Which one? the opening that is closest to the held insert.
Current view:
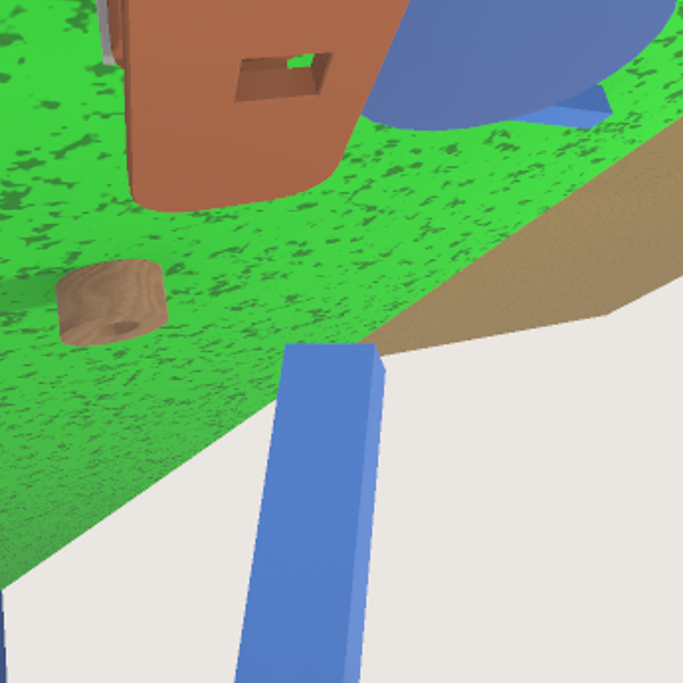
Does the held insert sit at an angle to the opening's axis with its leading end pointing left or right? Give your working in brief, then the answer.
Leading end at x=337, y=357
30 mm back along its center line: x=304, y=639
If it were straight, that would be at x=395, y=623
The difference has a component of 91.0 px left
At about 9.69 px/mm, that's 91.0 / 9.69 = 9.4 mm
Its rear end leans asin(9.4 / 30) = 18° that way, so its leading end points right
Answer: right
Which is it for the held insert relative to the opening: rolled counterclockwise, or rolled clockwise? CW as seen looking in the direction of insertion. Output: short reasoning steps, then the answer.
Across its leading end, its midline runs from x=294, y=357 to x=380, y=357
Matched to the opening, that would run from x=294, y=352 to x=379, y=362
So it's rolled about 20° counterclockwise
Answer: counterclockwise
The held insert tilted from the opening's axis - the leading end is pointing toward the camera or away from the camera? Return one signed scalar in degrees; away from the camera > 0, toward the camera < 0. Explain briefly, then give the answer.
If it were straight, the held insert would be seen about 79° from end-on
It's seen about 73° from end-on
Its rear end leans 79 - 73 = 6° toward the camera, so its leading end points away from the camera
Answer: +6
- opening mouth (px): x=282, y=79
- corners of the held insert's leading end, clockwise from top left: x=285, y=343, x=374, y=343, x=385, y=370, x=303, y=369
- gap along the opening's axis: 39.9 mm
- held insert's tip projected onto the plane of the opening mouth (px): x=278, y=82
